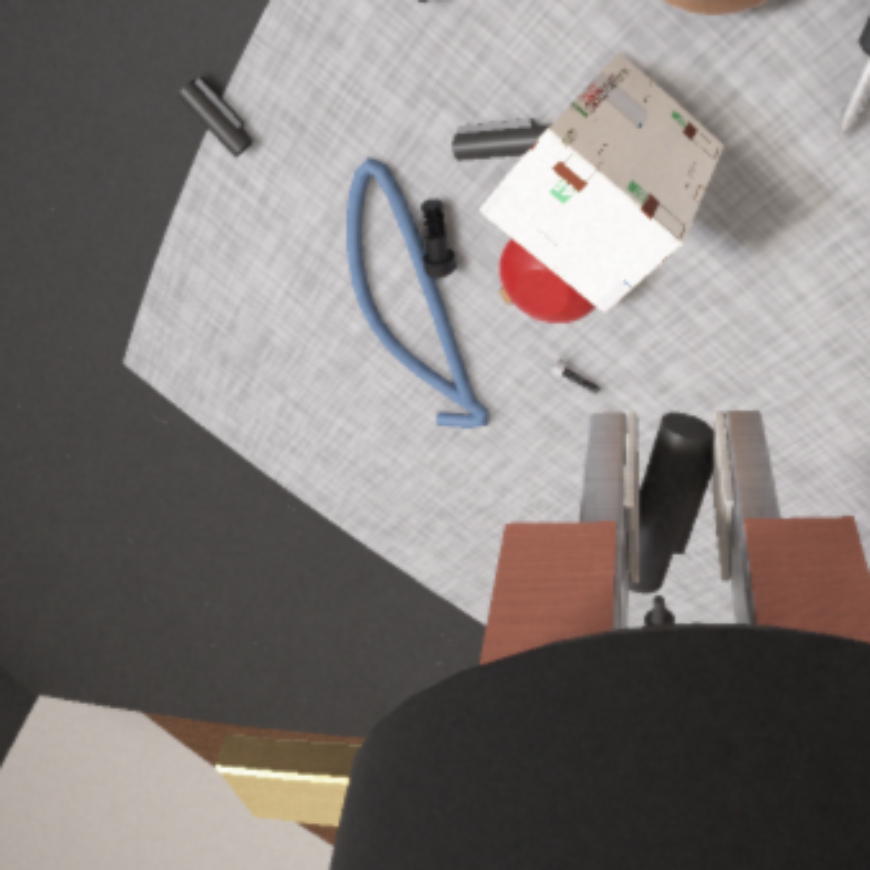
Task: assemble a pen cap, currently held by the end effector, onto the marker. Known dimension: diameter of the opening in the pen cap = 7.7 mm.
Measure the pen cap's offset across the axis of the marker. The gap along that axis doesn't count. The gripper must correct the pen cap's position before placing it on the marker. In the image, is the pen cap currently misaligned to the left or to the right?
To the left
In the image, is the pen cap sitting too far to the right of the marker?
No
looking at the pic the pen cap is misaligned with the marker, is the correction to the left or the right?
to the right
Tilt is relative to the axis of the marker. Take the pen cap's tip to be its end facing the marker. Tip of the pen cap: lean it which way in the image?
Right
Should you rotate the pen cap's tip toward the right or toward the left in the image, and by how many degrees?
Toward the right, 16°
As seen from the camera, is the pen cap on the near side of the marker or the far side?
near
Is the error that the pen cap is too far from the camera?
No
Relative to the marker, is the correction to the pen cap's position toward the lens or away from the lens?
Away from the lens
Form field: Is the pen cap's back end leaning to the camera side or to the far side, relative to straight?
The back end leans 8° to the far side.
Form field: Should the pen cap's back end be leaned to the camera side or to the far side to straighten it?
The back end should be leaned 8° to the camera side.
